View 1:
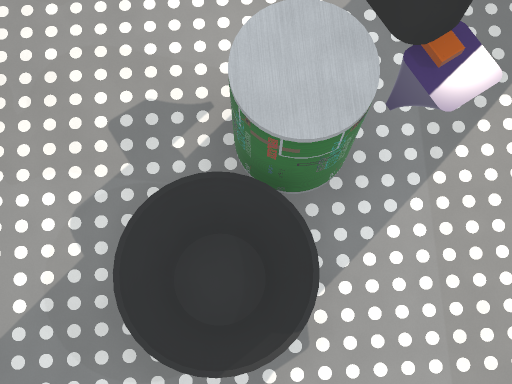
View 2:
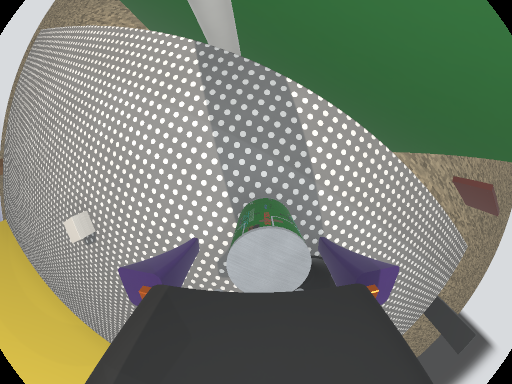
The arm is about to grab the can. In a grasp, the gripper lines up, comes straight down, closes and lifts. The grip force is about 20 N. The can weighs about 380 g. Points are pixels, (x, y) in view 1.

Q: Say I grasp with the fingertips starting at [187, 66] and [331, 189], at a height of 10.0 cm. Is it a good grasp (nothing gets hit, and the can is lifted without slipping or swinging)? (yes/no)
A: no
